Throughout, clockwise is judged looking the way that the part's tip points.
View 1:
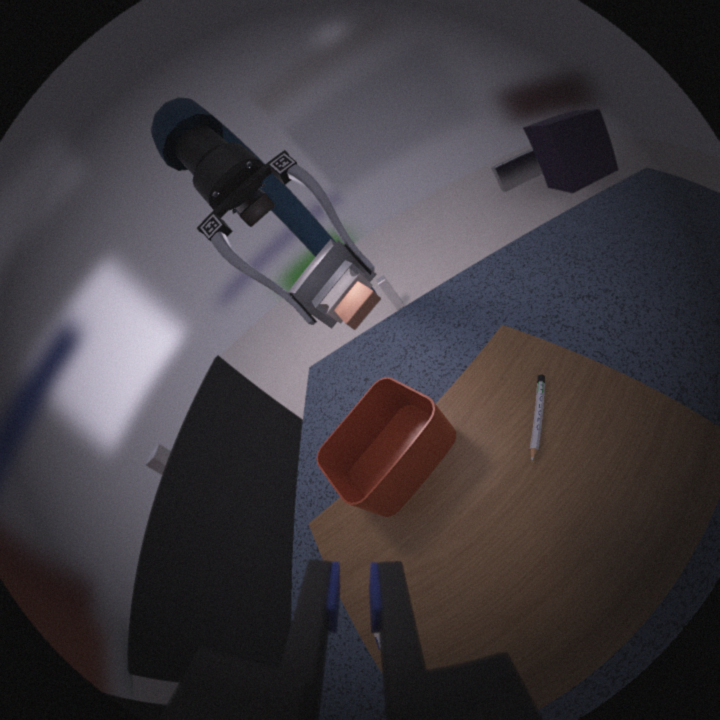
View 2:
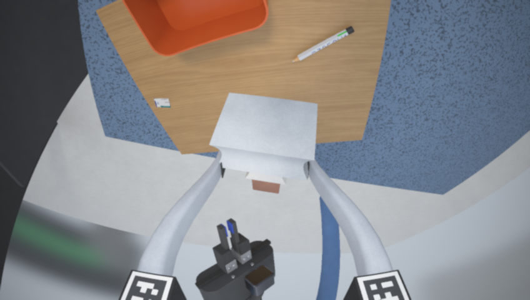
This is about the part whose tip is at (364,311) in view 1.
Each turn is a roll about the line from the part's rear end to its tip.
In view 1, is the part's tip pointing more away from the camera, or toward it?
Toward

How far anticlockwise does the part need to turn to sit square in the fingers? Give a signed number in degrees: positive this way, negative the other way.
10

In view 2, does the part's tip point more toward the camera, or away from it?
Away
